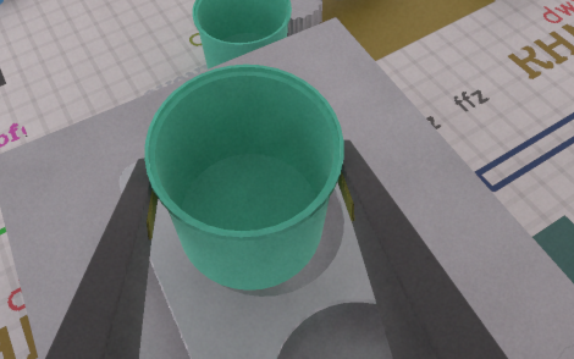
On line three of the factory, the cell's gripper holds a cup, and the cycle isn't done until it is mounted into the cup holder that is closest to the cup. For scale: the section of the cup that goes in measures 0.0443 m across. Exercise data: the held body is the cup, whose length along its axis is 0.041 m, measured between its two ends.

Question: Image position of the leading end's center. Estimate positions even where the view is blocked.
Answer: (249, 216)

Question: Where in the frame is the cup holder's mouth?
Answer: (263, 217)

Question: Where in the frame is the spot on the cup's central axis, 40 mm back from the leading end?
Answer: (243, 143)

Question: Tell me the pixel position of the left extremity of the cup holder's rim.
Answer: (184, 223)

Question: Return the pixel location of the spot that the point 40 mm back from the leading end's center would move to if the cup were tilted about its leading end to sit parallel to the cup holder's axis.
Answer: (242, 137)

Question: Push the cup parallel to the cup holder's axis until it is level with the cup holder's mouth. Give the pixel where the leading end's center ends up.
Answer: (252, 237)

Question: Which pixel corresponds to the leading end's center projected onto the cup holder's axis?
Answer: (262, 195)

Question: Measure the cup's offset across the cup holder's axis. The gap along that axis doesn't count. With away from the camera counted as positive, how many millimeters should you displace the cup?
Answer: 7 mm

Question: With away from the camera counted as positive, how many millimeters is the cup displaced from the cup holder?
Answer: -7 mm

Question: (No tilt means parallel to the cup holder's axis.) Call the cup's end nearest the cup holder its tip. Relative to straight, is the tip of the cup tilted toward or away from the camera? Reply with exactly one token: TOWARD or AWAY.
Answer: AWAY

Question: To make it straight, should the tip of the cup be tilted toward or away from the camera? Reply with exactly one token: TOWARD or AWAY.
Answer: TOWARD

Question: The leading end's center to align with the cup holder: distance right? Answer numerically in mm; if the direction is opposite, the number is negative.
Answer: 4

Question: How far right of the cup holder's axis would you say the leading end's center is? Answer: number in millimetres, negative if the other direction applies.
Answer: -4
